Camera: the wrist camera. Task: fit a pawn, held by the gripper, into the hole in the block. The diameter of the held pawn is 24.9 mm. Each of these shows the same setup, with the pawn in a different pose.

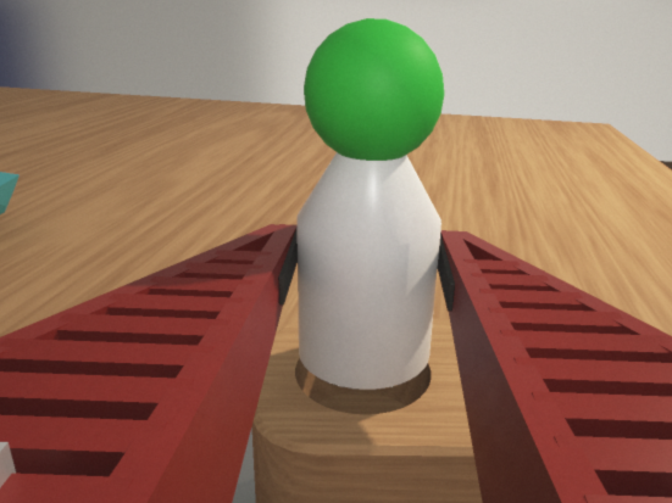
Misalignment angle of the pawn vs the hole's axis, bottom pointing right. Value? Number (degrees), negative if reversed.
0
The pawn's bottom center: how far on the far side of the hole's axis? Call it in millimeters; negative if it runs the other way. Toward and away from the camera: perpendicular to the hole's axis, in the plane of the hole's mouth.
0
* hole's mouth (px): (363, 369)
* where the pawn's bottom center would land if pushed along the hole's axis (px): (363, 369)

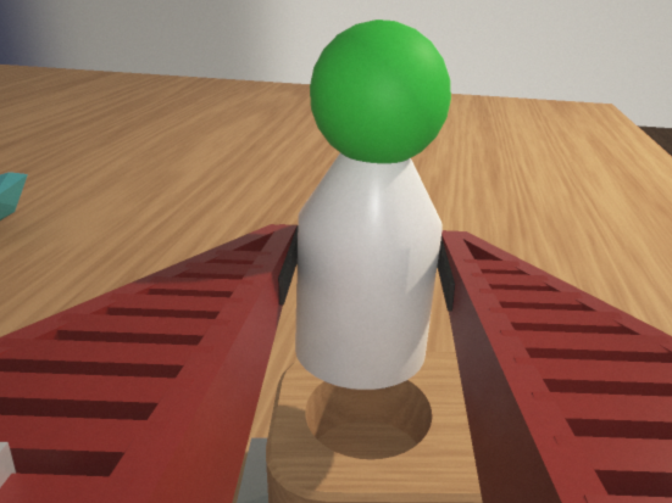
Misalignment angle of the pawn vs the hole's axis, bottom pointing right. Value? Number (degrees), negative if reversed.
-2
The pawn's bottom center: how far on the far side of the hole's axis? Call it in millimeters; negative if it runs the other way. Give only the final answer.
-2
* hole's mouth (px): (368, 409)
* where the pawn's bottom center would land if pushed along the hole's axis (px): (357, 416)

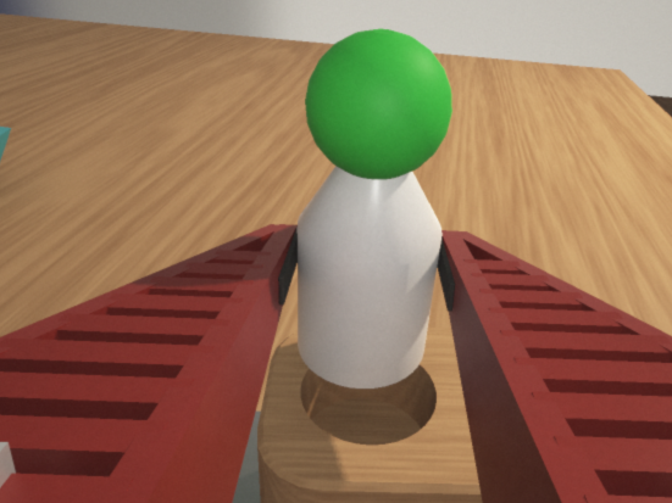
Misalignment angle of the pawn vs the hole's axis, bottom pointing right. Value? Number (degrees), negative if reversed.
0
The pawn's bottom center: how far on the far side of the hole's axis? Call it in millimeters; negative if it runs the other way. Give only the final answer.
6
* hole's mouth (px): (368, 389)
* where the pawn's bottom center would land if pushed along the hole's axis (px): (359, 367)

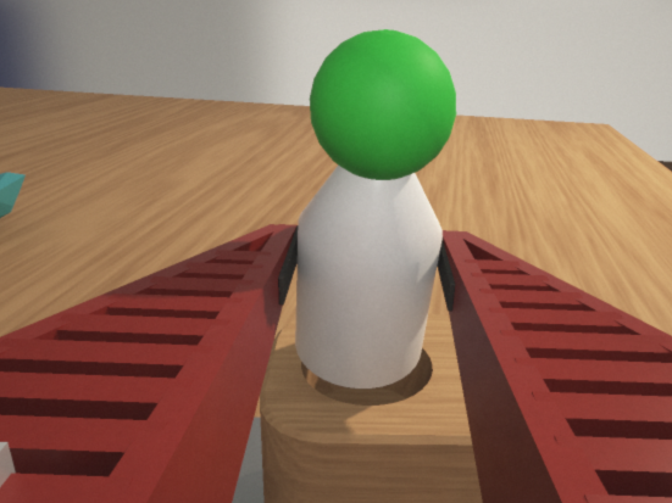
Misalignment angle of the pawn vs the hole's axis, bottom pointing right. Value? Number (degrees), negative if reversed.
-3
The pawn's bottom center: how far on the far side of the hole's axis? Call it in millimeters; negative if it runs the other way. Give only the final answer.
0
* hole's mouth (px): (367, 362)
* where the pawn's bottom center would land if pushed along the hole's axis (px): (357, 363)

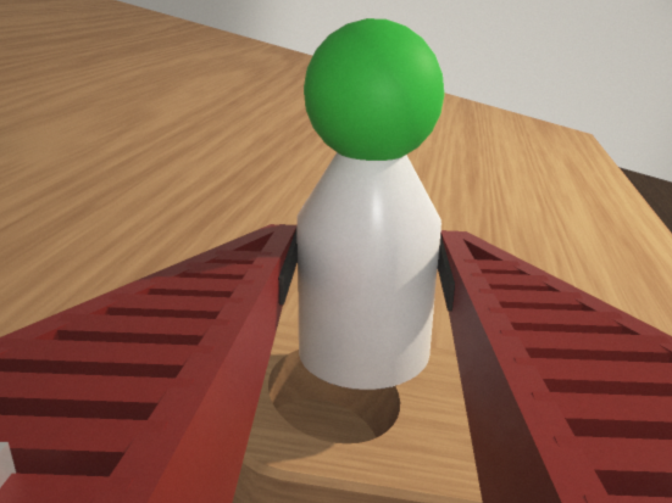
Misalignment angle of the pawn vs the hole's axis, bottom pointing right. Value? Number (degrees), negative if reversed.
12
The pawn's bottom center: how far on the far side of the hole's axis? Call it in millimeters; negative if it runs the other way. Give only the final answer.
2
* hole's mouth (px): (335, 390)
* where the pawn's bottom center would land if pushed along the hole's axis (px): (352, 388)

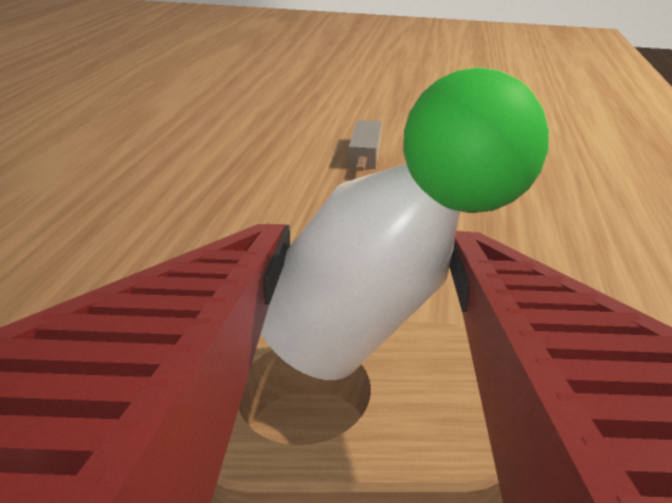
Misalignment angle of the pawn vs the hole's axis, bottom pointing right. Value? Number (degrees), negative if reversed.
-34
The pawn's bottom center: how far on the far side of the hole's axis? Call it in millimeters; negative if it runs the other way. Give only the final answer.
5
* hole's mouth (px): (304, 388)
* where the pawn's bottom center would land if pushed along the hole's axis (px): (310, 368)

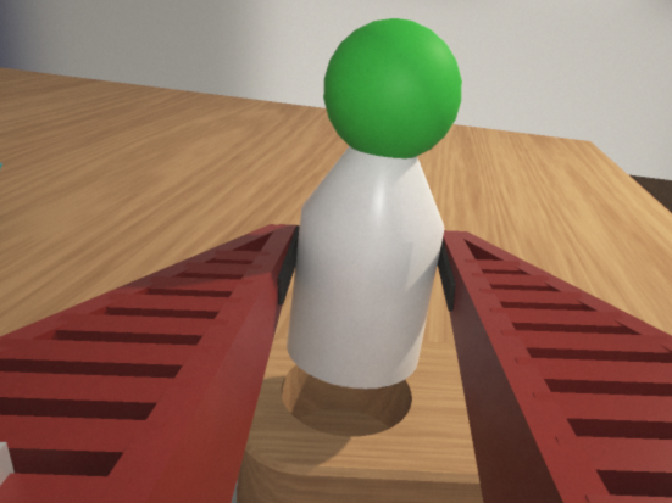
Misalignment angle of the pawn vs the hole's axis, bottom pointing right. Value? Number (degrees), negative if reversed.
-2
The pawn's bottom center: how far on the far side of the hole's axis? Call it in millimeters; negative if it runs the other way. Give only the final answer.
-3
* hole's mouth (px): (347, 390)
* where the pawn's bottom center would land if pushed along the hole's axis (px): (347, 399)
